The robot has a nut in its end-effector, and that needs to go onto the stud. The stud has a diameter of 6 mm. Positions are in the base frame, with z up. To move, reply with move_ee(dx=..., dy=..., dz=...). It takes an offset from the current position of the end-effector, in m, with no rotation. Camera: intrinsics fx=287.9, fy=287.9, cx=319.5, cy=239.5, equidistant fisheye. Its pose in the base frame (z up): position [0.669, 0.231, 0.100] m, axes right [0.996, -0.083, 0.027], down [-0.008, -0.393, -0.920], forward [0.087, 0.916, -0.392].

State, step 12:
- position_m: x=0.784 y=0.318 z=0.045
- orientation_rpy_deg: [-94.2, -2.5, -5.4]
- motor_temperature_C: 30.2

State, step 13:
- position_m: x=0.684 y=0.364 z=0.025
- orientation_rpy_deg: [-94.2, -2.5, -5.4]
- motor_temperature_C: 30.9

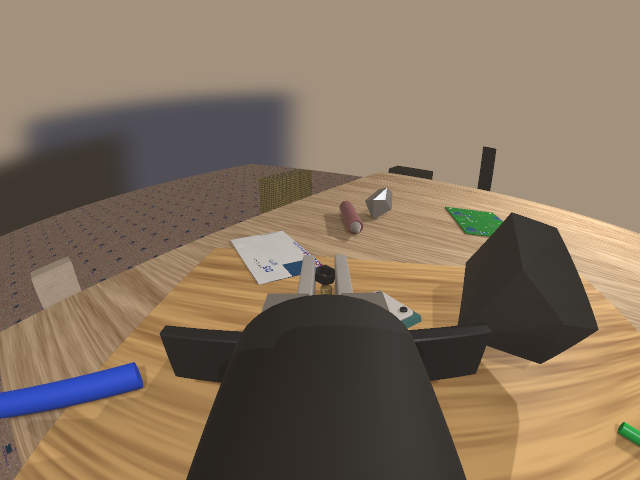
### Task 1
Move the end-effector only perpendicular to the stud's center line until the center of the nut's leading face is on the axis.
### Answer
move_ee(dx=0.001, dy=-0.002, dz=0.000)
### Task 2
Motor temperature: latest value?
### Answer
30.9 C
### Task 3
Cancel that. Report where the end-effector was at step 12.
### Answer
x=0.784 y=0.318 z=0.045
